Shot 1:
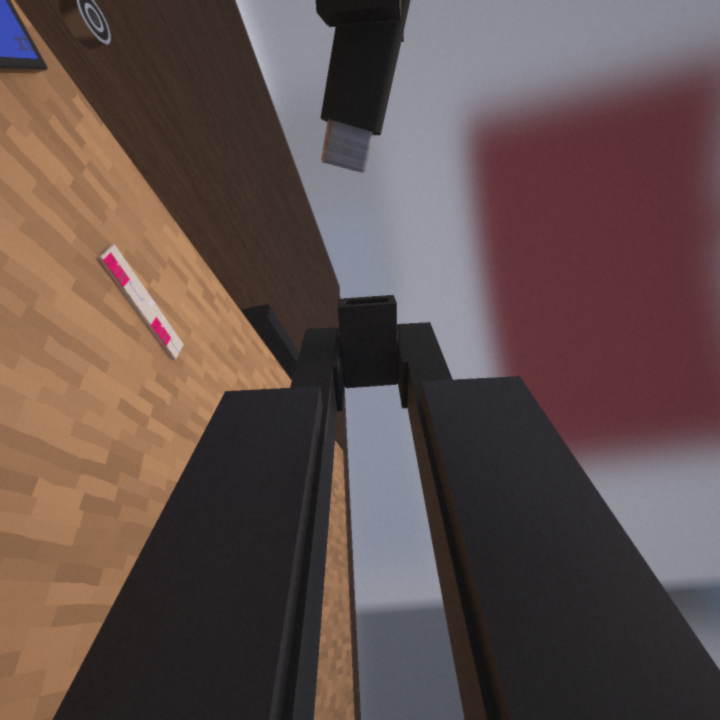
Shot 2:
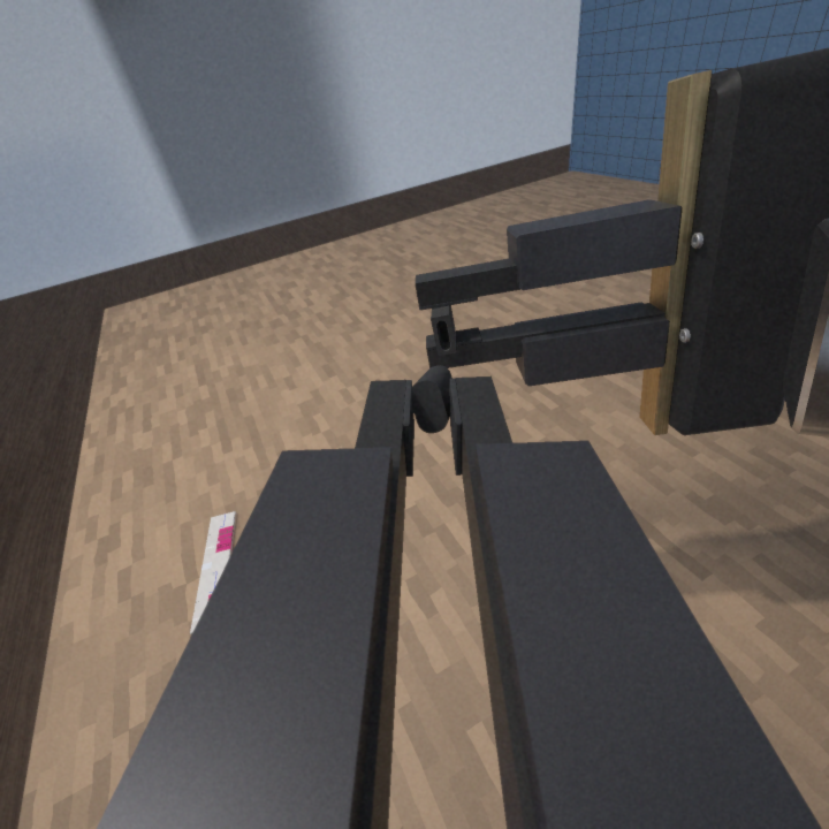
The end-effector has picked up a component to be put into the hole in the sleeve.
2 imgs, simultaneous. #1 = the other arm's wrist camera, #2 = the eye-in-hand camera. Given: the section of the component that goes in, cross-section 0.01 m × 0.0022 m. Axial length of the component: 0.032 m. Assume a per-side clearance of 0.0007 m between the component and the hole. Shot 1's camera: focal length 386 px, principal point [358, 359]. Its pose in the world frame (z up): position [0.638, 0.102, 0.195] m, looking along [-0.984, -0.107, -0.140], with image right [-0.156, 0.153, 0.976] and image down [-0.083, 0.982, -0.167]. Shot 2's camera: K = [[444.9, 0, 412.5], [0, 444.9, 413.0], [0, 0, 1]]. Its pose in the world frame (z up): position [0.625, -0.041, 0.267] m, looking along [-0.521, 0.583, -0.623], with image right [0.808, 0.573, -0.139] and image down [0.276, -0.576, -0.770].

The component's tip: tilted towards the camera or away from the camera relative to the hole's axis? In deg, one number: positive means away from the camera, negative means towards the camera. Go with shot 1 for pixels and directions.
-4
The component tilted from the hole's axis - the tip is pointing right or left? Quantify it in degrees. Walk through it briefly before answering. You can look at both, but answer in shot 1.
Tip at [343, 167]
20 mm back along its center line: [363, 59]
If it were straight, that would be at [334, 54]
The difference has a component of 28.7 px right
At about 5.02 px/mm, that's 28.7 / 5.02 = 5.7 mm
Its back end leans asin(5.7 / 20) = 17° that way, so its tip points left
Final answer: left, 17°
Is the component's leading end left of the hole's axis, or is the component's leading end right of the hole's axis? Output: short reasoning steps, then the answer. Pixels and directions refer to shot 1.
Tip at [343, 167], hole at [366, 300]
Gap along the axis ≈ 31.0 mm
Pushed straight in, it lands at [352, 301]
Its miss has a component of 13.8 px left
Scale that way ≈ 3.89 px/mm
Offset = 13.8 / 3.89 = 3.5 mm
Final answer: left
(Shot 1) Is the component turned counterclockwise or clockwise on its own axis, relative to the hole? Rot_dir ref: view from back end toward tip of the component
counterclockwise
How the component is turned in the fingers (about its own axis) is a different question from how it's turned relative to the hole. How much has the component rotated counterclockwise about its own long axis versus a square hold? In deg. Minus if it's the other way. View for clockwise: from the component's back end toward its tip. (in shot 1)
+13
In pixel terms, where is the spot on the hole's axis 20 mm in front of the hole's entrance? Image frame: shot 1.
[361, 219]
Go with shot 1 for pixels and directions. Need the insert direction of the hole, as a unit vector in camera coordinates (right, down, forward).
[0.06, 0.89, 0.46]
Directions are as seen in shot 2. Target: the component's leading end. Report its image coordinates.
[444, 382]
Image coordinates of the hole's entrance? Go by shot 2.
[443, 335]
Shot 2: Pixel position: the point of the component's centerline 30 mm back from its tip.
[430, 405]
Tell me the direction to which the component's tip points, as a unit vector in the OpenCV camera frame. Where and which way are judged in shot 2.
[0.19, -0.25, 0.95]
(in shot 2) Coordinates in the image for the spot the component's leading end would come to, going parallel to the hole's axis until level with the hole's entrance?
[445, 344]
